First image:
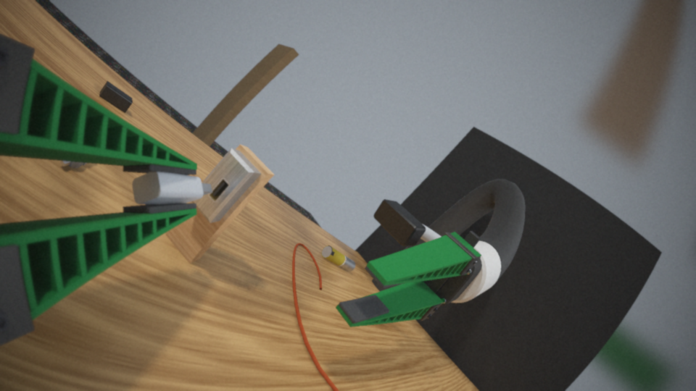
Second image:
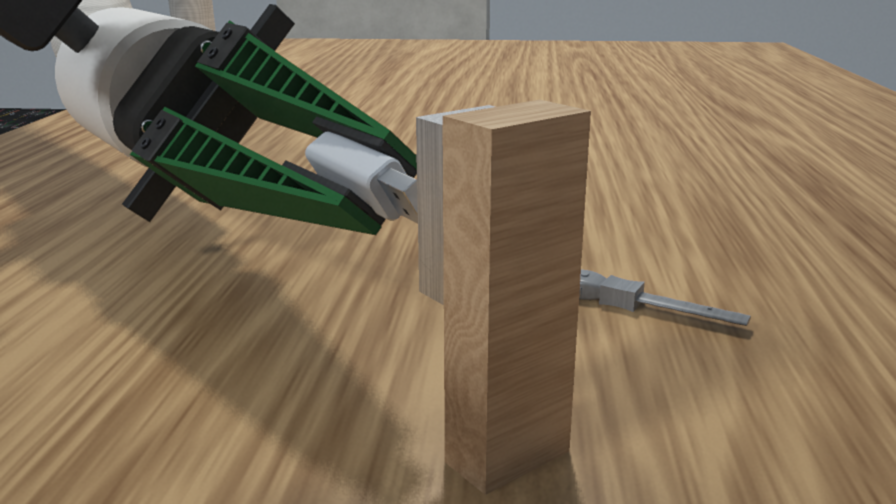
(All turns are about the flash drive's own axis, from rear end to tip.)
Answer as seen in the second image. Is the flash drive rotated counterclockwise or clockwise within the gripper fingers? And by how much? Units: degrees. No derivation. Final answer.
Clockwise, 15°
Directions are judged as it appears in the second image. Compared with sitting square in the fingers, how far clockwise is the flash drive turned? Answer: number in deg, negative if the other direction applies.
15
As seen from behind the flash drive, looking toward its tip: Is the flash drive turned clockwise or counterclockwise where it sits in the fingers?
Counterclockwise
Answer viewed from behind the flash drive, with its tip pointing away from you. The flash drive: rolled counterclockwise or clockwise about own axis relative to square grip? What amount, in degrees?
Counterclockwise, 15°
